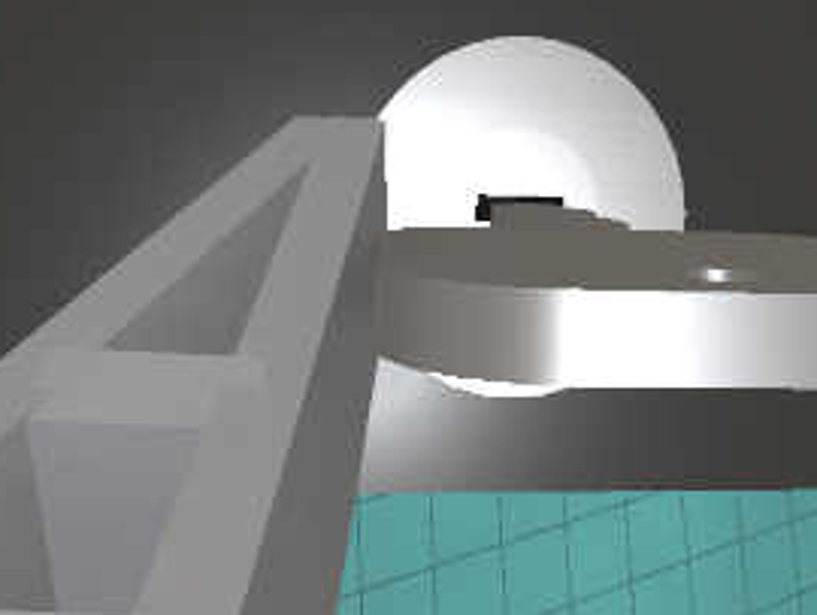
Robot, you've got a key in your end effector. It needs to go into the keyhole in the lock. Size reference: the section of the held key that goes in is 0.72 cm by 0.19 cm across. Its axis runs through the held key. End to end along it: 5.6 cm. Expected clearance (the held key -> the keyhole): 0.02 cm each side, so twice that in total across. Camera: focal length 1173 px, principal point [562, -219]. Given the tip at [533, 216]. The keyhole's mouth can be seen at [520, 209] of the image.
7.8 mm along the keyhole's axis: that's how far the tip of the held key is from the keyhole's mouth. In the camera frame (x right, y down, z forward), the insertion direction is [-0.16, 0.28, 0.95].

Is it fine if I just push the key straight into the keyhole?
Yes. It's lined up and straight, so push it straight in.
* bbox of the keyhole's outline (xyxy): [474, 194, 564, 224]
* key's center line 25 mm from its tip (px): [593, 247]
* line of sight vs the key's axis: 9 degrees
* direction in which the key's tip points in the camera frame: [-0.16, 0.28, 0.95]
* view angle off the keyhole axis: 8 degrees
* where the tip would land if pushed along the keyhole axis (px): [520, 209]
